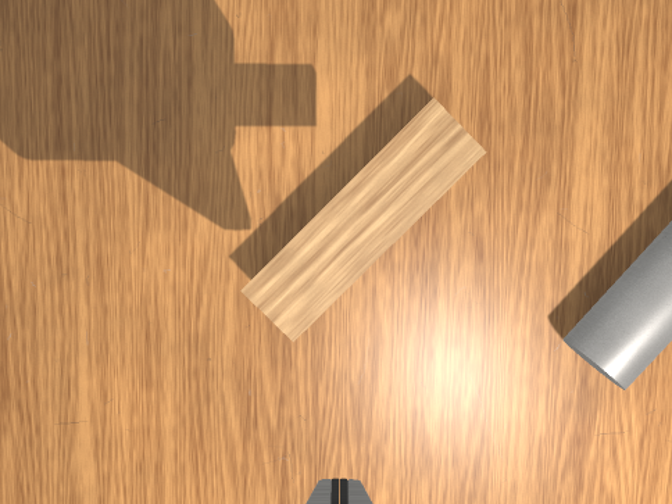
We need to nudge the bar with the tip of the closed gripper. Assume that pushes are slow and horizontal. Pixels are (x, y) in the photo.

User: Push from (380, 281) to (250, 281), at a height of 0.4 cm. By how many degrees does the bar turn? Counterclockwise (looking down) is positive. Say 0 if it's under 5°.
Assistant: -25
